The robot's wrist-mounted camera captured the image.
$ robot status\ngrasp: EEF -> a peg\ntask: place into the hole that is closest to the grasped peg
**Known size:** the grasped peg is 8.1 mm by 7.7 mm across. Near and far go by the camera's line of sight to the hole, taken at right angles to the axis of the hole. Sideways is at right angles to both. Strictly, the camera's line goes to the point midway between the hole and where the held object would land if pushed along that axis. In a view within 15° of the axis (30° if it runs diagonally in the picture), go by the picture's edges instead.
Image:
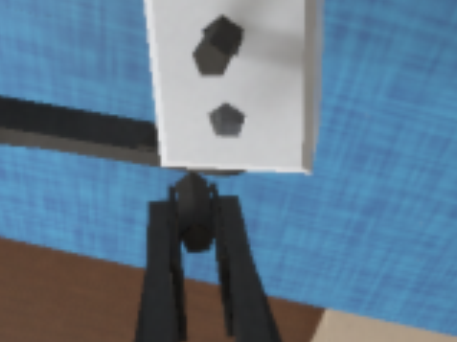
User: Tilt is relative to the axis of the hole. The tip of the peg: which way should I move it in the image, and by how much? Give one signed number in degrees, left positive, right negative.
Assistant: -12°

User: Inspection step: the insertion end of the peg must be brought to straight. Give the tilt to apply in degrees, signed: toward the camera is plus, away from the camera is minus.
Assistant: 6°

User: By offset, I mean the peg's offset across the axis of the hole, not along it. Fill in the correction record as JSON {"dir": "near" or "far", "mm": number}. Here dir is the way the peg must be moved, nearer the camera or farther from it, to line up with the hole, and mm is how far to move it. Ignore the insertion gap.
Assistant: {"dir": "near", "mm": 13}

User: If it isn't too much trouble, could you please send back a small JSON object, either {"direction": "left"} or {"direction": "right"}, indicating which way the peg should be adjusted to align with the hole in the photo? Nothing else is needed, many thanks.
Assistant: {"direction": "right"}

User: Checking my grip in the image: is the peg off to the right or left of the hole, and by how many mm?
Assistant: Left, 2 mm

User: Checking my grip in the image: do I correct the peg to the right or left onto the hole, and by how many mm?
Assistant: Right, 2 mm
